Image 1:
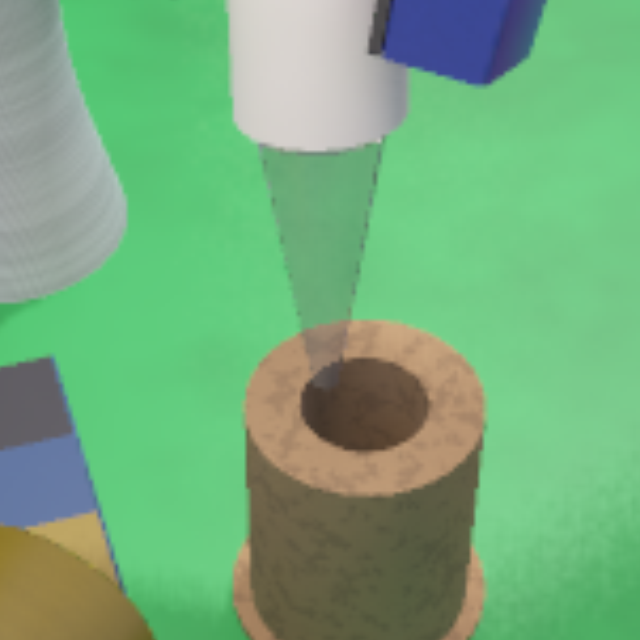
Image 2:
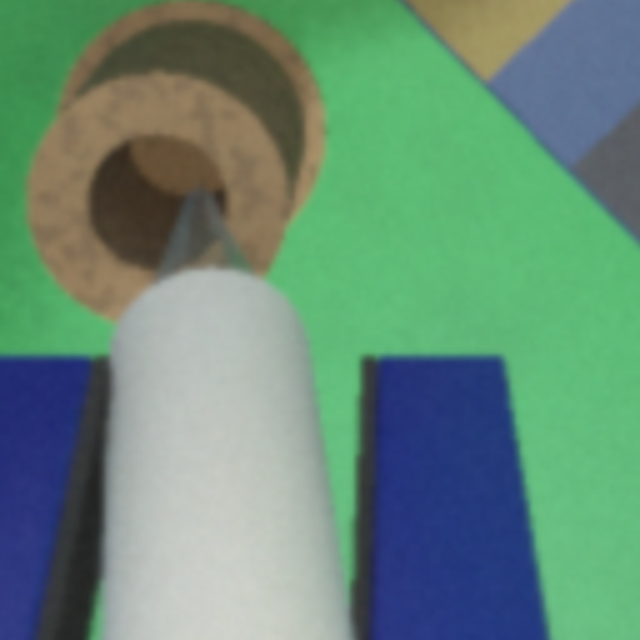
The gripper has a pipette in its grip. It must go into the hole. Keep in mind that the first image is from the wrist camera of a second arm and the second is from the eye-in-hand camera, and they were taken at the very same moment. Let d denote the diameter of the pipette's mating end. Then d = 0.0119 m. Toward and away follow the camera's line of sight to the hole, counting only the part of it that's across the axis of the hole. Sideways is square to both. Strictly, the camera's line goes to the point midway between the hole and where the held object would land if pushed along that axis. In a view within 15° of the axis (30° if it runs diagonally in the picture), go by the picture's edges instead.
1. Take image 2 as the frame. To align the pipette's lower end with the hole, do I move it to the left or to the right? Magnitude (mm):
Left, 3 mm
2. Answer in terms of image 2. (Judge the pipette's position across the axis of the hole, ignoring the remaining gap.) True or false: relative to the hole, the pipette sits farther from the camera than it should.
False
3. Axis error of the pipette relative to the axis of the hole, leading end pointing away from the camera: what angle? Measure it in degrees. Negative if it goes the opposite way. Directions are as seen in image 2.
-7.0
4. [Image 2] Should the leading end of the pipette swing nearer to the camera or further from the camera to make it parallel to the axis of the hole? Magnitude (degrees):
Further, 7.0°
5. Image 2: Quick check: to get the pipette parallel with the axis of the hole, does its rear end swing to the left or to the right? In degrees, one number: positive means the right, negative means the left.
-10.7
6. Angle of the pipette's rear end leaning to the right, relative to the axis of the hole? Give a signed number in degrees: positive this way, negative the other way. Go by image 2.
+10.7
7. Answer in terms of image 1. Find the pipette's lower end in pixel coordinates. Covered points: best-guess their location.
(325, 382)
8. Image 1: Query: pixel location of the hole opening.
(364, 403)
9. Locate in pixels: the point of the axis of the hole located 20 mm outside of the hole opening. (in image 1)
(370, 253)
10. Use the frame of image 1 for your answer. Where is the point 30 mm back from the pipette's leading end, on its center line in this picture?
(320, 99)
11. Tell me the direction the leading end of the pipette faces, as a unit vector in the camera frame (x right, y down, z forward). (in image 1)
[0.07, 0.79, 0.61]
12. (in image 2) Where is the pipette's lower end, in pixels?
(199, 200)
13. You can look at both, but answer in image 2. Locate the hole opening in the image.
(157, 202)
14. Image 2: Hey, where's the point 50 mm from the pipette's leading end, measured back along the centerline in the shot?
(219, 511)
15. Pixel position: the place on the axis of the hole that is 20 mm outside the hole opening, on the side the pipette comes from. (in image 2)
(128, 263)
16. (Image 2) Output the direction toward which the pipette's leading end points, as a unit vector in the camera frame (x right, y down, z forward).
[-0.12, -0.30, 0.95]
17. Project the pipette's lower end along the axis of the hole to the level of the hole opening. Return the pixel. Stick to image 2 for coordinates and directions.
(201, 195)
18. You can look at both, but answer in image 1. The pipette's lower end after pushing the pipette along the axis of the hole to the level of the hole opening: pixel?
(325, 395)
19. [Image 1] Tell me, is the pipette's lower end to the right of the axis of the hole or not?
No
